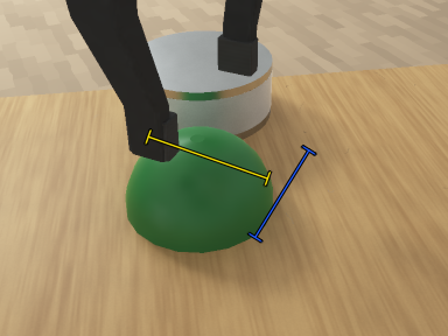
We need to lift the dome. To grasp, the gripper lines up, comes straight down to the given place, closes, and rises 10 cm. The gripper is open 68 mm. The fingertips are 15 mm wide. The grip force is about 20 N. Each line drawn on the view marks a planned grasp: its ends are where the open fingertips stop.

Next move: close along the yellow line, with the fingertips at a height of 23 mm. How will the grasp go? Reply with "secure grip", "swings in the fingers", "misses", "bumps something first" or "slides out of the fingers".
slides out of the fingers
